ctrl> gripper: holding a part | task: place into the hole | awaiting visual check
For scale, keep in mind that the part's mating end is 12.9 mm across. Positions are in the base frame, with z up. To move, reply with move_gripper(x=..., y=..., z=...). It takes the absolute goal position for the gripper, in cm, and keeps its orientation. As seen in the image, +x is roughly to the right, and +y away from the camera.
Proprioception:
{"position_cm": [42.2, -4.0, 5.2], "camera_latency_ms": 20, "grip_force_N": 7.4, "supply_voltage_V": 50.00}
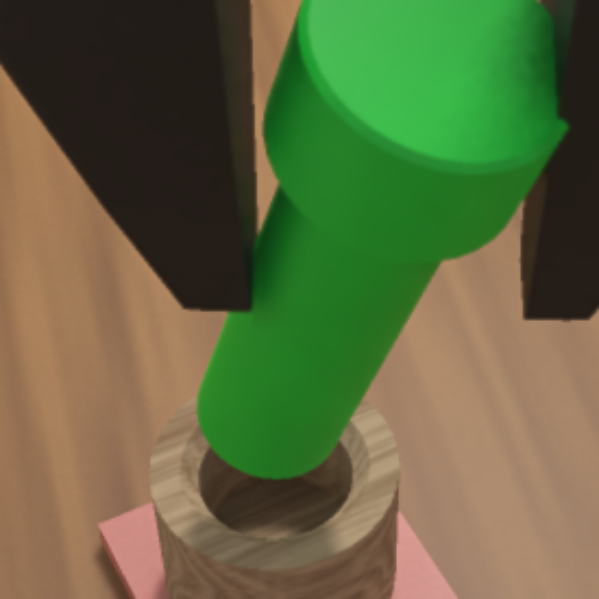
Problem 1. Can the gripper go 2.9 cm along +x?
move_gripper(x=45.1, y=-4.0, z=5.2)
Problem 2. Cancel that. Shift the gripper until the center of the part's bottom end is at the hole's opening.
move_gripper(x=42.2, y=-3.8, z=4.2)
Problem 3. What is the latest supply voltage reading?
50.00 V
